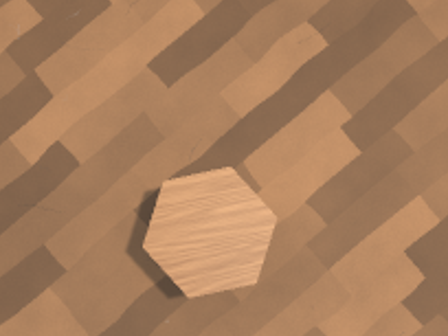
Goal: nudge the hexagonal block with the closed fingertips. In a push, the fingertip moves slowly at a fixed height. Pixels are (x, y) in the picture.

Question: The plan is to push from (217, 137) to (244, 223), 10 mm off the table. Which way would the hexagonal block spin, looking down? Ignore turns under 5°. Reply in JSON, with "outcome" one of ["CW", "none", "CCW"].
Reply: {"outcome": "CW"}
